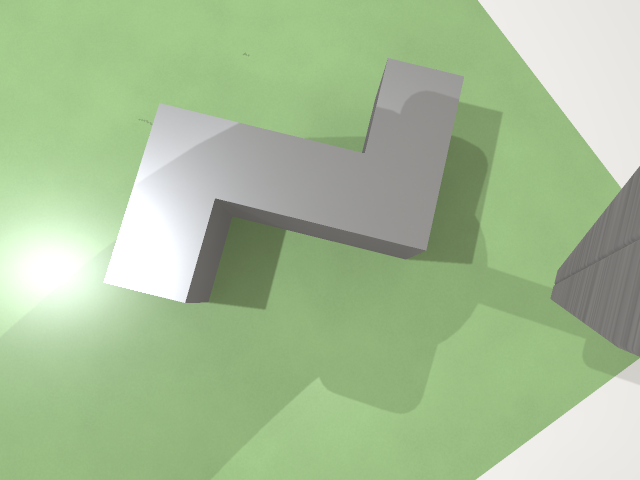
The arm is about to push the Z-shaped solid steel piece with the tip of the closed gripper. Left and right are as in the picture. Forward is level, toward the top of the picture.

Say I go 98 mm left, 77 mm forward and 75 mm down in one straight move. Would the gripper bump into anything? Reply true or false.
true
